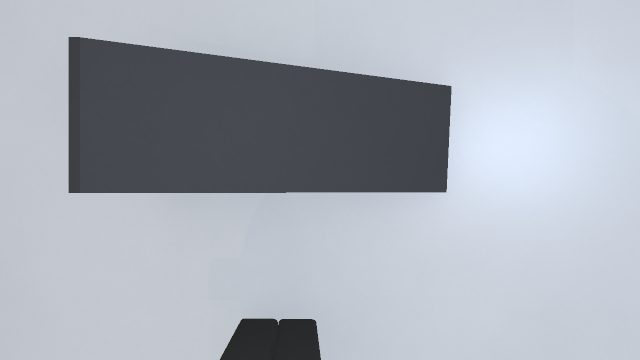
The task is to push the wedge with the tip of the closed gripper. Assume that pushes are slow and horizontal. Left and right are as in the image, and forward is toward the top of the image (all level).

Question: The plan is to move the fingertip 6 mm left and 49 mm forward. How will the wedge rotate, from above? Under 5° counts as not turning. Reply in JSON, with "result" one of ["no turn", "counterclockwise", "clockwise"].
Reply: {"result": "no turn"}

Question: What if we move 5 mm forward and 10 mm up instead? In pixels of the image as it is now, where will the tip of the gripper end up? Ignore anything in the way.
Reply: [273, 353]
